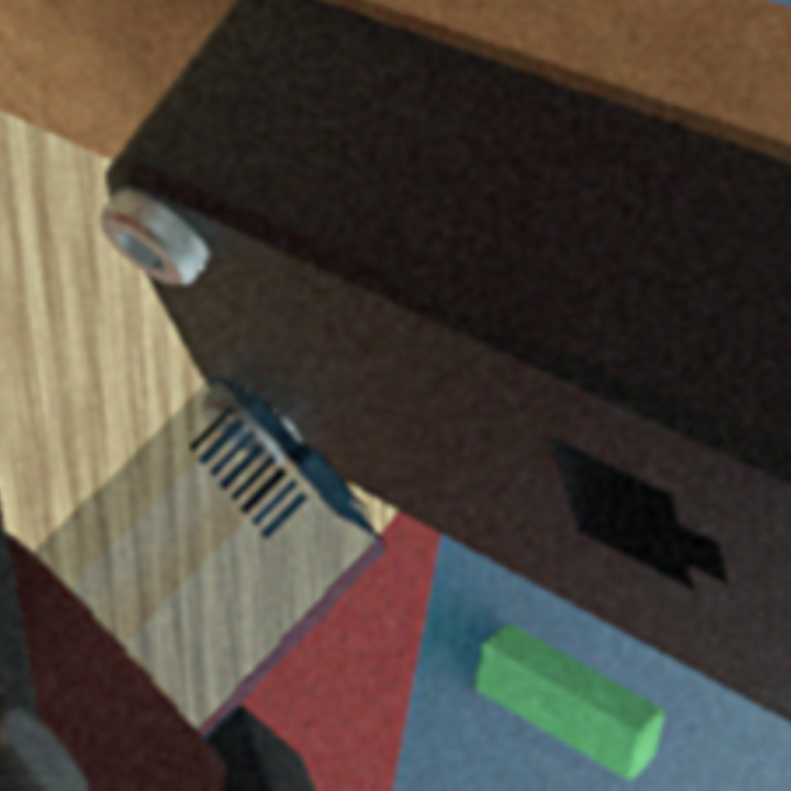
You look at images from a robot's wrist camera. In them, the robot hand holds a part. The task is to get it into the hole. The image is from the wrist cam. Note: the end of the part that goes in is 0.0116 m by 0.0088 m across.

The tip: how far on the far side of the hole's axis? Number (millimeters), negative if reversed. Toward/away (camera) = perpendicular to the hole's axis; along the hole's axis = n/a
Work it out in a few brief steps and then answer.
Tip at (300, 457), hole at (622, 513)
Gap along the axis ≈ 7.7 mm
Pushed straight in, it lands at (371, 352)
Its miss has a component of 1.7 px away from the camera
Scale that way ≈ 5.86 px/mm
Offset = 1.7 / 5.86 = 0.3 mm
Final answer: 0.3

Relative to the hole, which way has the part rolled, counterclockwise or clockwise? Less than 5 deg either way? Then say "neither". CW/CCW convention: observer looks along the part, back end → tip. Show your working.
Across its tip, its midline runs from (237, 383) to (362, 530)
Matched to the hole, that would run from (274, 409) to (323, 502)
So it's rolled about 35° counterclockwise
Final answer: Counterclockwise

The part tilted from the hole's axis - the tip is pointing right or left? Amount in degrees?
10 deg right

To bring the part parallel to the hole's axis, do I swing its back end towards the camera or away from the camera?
Towards
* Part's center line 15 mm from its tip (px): (114, 646)
